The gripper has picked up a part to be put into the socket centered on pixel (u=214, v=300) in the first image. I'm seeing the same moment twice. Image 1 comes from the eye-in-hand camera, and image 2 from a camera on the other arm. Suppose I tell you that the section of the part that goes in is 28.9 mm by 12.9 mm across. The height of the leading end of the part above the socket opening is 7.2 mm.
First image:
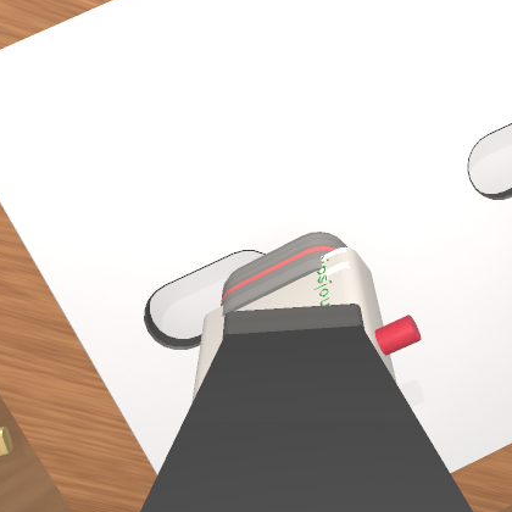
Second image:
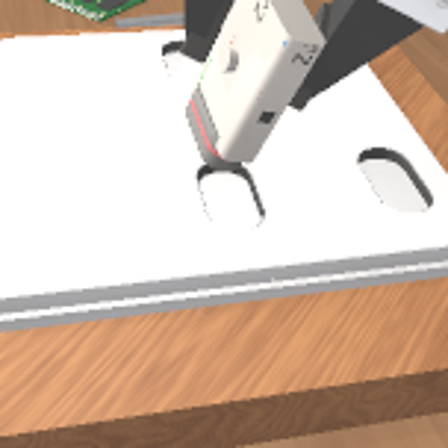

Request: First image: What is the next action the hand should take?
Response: Tilt the part's back end 22° to the near side, pivoting on its leading end. Turn it 8° clockwise, as seen from its back end. Shift the part 14.9 mm left and 10.2 mm to the far side. Then guide it straight in.
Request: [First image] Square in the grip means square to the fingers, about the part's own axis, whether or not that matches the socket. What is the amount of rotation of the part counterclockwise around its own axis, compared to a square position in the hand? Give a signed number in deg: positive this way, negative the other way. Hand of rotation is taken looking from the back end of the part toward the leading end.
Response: 30
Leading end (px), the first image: [285, 270]
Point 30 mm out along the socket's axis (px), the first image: [198, 380]
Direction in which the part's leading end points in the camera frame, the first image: [-0.08, -0.49, 0.87]
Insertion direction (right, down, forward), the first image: [-0.11, -0.13, 0.99]
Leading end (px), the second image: [211, 137]
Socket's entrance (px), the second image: [229, 193]
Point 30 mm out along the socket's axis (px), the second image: [234, 101]
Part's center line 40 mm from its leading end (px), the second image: [270, 28]
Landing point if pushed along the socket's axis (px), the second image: [210, 157]
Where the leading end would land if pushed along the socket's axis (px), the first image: [284, 257]
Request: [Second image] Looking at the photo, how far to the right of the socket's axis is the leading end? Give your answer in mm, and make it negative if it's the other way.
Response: -5.9
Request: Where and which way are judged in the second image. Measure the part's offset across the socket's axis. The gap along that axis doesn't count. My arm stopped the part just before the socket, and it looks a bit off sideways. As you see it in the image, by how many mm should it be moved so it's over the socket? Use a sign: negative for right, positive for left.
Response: -5.9 mm
